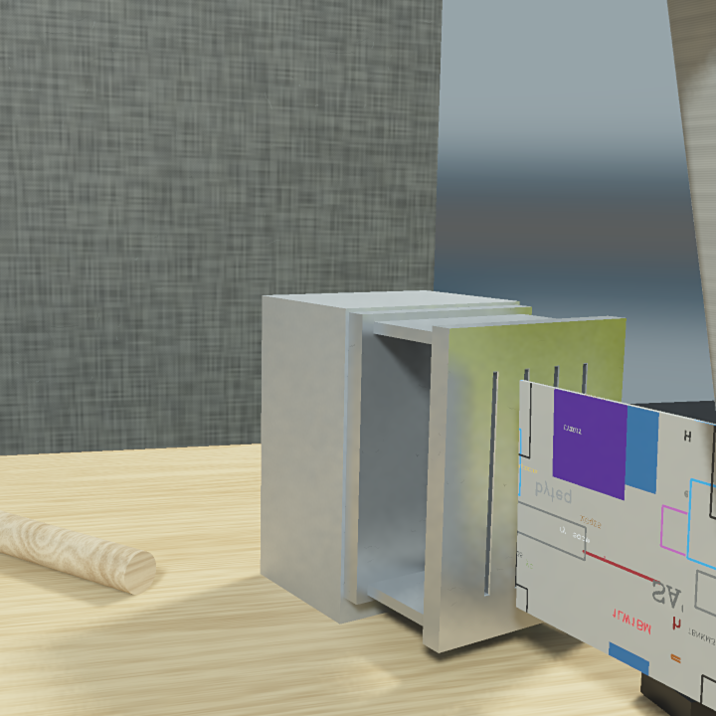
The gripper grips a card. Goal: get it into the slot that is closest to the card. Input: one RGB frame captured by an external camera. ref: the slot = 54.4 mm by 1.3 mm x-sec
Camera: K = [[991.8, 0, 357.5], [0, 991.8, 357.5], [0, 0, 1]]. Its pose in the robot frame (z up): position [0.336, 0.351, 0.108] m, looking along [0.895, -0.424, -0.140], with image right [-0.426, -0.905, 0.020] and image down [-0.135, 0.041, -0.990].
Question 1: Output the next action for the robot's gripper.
Roll the card 2.3° clockwise, as seen from its back end. Then guide it straight in.

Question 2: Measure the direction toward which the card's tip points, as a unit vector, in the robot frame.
[0.99, 0.12, 0.00]

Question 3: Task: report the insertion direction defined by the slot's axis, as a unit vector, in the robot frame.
[0.99, 0.16, 0.00]
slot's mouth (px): (491, 485)
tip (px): (518, 495)
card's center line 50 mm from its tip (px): (696, 562)
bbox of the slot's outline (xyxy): [485, 376, 497, 591]
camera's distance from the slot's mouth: 24.0 cm
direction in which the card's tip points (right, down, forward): [-0.53, -0.13, 0.84]
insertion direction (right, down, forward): [-0.56, -0.13, 0.82]
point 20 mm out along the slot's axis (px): (552, 506)
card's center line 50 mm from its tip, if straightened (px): (703, 558)
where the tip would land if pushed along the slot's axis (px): (491, 485)
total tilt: 2.3°
